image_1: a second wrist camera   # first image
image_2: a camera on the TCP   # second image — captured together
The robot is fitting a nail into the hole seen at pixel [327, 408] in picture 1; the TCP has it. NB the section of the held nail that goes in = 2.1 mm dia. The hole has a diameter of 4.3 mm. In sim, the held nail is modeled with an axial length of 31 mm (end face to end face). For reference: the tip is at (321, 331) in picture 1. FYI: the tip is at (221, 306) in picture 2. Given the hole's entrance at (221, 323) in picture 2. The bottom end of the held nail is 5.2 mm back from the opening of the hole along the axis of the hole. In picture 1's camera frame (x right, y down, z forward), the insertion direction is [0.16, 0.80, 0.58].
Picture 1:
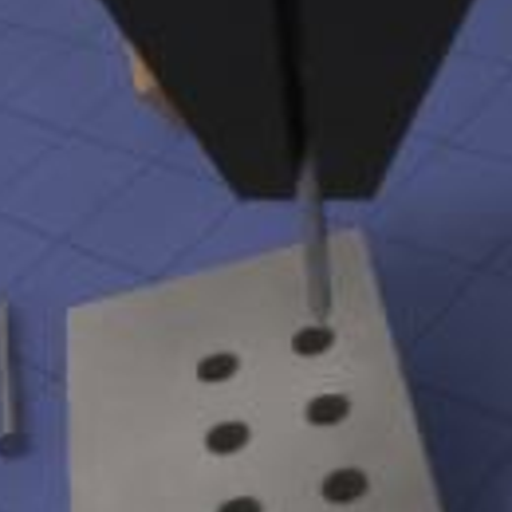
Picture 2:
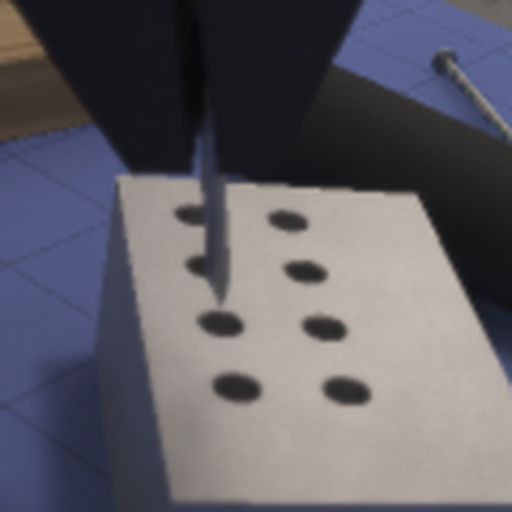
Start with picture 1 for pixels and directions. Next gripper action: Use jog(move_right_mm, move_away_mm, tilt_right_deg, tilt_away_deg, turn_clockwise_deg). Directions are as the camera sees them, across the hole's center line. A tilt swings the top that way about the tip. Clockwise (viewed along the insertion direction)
jog(-1.9, -4.9, -12, -2, 0)
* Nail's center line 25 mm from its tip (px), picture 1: (307, 101)
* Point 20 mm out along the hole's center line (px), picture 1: (271, 251)
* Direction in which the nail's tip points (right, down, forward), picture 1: [-0.02, 0.87, 0.49]
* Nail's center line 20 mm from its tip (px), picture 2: (209, 112)
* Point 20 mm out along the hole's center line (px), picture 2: (254, 134)
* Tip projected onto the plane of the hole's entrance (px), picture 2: (212, 353)
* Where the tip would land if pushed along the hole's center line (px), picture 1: (334, 368)
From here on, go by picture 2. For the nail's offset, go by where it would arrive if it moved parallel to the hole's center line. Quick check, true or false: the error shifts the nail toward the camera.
True
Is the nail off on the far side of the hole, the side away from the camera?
No
